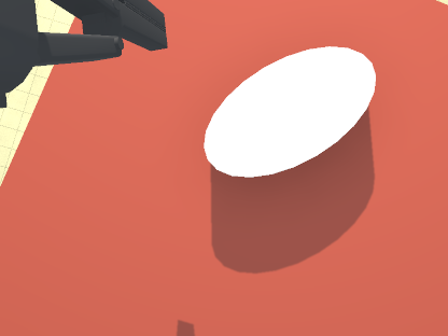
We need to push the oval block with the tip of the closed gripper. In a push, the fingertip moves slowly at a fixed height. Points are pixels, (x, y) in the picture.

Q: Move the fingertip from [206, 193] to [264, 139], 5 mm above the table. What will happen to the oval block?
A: It slides along with almost no turn.
